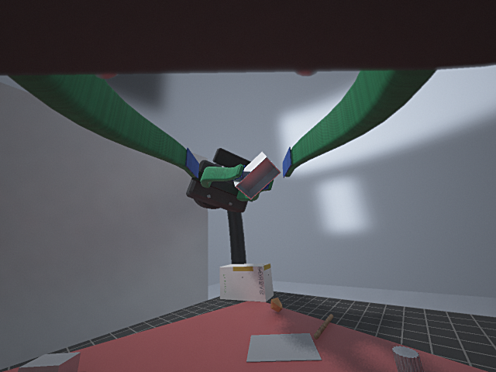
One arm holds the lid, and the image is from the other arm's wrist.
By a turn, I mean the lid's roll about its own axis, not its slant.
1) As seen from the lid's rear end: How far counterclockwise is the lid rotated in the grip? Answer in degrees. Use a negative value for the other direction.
+19

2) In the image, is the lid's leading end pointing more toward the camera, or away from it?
Toward

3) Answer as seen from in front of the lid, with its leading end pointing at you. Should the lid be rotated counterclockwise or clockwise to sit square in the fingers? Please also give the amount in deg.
Counterclockwise, 19°
